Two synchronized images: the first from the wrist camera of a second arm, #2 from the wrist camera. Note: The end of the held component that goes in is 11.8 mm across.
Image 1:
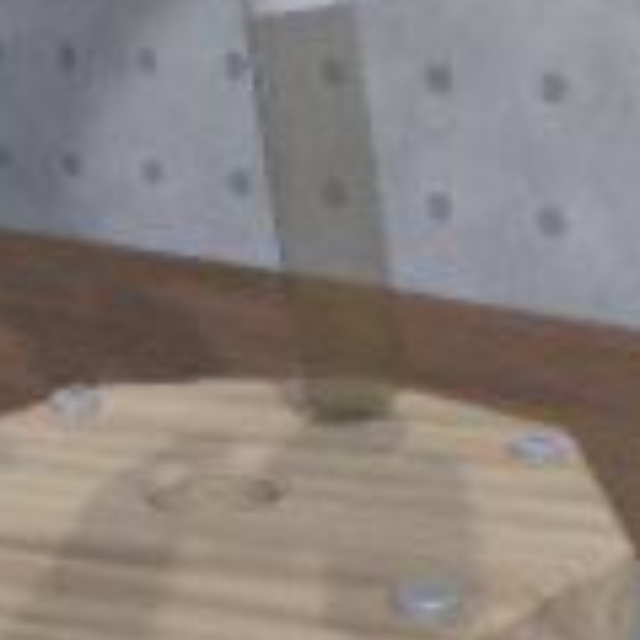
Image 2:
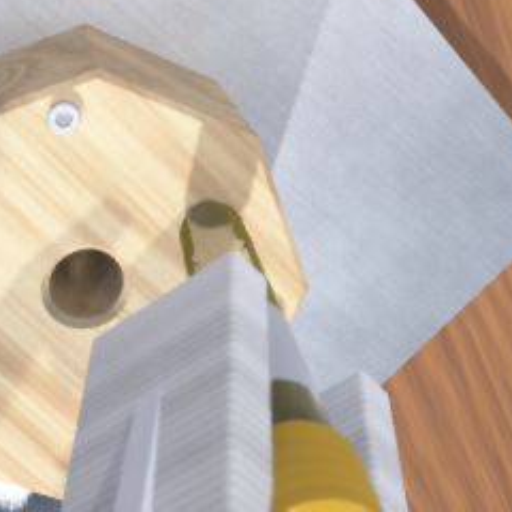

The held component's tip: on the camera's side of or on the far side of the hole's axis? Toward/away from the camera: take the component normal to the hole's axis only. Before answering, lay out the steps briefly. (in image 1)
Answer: Image 1: leading end at (355, 398), hole at (213, 486)
Image 2: leading end at (212, 232), hole at (86, 287)
Let g be the gap along the axis, d the offset away from image 1's camera, and s the offset to the right in image 1
s ≈ 15.3 mm
In image 1 it looks 9.0 mm out along the axis: 0.93 g + 0.36 d - 0.02 s = 9.0
In image 2 it looks -5.4 mm out along the axis: 0.46 g - 0.76 d + 0.47 s = -5.4
Solving: g = 2.9 mm, d = 18.3 mm
=> far side
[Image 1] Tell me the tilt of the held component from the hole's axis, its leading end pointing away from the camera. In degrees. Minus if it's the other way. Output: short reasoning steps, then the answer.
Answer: If it were straight, the held component would be seen about 72° from end-on
It's seen about 75° from end-on
Its back end leans 75 - 72 = 3° away from the camera, so its leading end points towards the camera
=> -3
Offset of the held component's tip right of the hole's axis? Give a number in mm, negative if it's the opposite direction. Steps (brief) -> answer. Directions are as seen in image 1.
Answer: Leading end at (355, 398), hole at (213, 486)
Gap along the axis ≈ 2.9 mm
Pushed straight in, it lands at (355, 422)
Its miss has a component of 144.3 px right
Scale that way ≈ 9.43 px/mm
Offset = 144.3 / 9.43 = 15.3 mm
=> +15.3
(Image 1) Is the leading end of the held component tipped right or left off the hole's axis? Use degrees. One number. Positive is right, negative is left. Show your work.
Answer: Leading end at (355, 398)
30 mm back along its center line: (316, 132)
If it were straight, that would be at (350, 131)
The difference has a component of 33.5 px left
At about 9.38 px/mm, that's 33.5 / 9.38 = 3.6 mm
Its back end leans asin(3.6 / 30) = 7° that way, so its leading end points right
=> +7
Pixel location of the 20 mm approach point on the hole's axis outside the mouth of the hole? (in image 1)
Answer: (204, 295)
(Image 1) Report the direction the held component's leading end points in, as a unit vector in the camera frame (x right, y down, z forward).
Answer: [0.14, 0.95, 0.26]
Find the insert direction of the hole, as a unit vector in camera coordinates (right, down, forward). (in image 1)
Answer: [0.02, 0.95, 0.31]
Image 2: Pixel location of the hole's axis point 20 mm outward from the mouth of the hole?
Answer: (94, 347)
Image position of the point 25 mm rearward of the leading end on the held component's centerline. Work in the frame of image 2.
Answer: (229, 286)
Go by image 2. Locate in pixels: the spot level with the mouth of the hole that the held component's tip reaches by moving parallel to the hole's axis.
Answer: (209, 225)
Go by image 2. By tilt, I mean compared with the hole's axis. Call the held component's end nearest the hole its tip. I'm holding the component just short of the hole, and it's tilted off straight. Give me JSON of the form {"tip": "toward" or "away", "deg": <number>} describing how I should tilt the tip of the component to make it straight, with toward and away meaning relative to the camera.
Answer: {"tip": "toward", "deg": 7}
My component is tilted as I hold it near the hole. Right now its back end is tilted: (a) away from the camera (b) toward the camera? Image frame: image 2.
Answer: b
